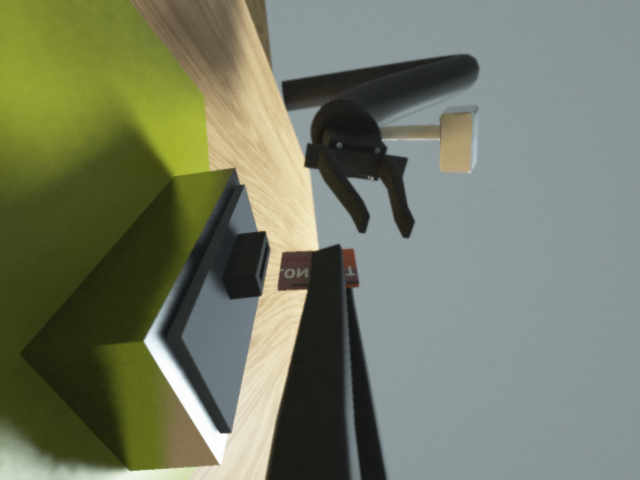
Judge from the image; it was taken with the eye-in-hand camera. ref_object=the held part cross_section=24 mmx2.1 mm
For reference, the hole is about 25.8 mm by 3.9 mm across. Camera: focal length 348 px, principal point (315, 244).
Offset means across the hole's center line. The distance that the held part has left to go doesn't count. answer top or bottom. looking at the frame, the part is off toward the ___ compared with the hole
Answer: bottom
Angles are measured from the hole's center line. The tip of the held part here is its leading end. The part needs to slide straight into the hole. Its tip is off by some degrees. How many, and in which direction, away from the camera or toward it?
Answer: 3 degrees, toward the camera.
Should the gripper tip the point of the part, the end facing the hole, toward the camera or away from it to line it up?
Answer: Away from it
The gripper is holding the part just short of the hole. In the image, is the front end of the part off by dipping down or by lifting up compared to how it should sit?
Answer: up
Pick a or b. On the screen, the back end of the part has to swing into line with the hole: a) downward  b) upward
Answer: b
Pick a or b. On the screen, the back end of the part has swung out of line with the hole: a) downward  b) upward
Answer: a
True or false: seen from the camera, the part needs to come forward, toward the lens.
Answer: False
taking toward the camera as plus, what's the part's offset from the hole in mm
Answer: +6.5 mm
